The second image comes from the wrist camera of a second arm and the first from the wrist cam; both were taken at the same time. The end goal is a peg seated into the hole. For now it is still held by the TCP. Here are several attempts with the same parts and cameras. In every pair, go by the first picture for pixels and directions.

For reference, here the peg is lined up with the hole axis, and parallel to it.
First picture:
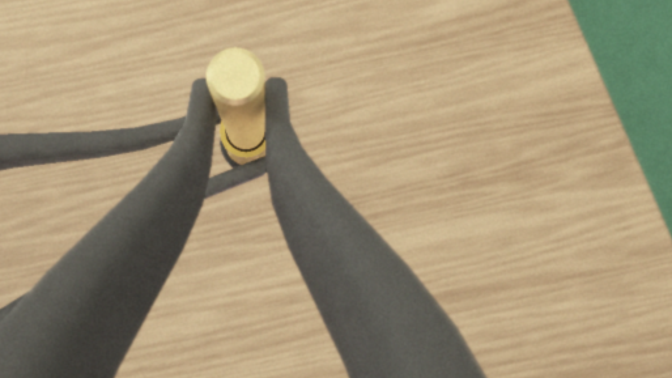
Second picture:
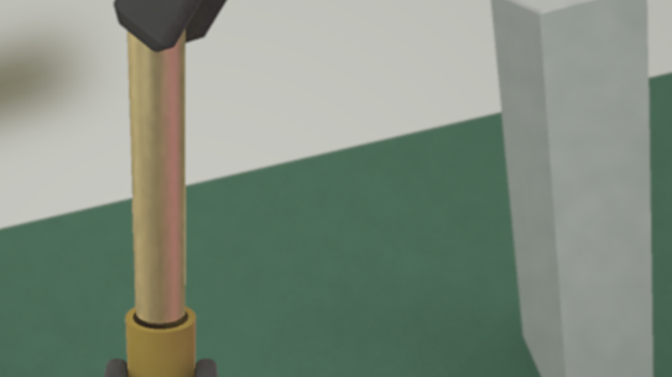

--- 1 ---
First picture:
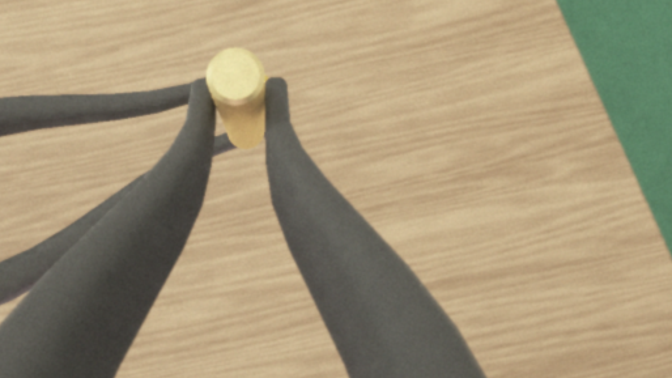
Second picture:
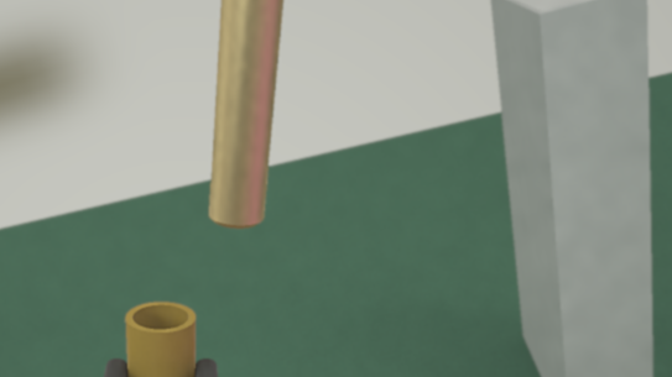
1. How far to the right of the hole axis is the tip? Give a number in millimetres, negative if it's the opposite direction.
-0.2
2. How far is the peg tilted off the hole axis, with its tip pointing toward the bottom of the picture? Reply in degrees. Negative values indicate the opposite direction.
-2
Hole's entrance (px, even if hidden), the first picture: (249, 91)
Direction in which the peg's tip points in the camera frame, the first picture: [0.00, 0.19, 0.98]

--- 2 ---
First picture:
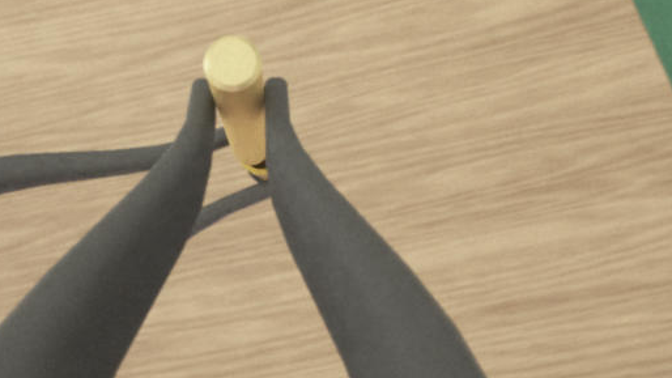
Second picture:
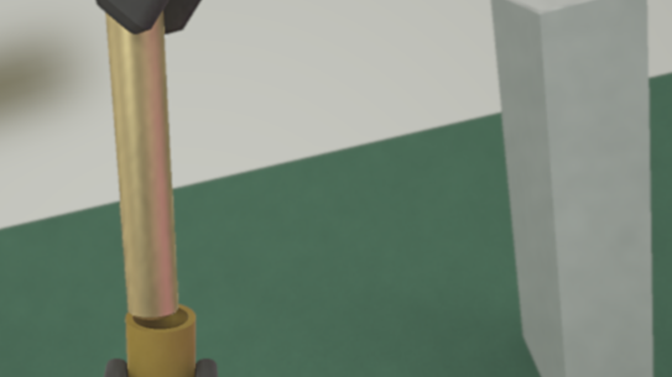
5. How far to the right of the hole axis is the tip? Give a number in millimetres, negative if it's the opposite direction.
-2.7
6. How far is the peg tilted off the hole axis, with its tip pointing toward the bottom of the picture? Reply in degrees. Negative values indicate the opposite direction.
5
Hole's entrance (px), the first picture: (262, 148)
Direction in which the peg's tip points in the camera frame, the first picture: [0.02, 0.27, 0.96]
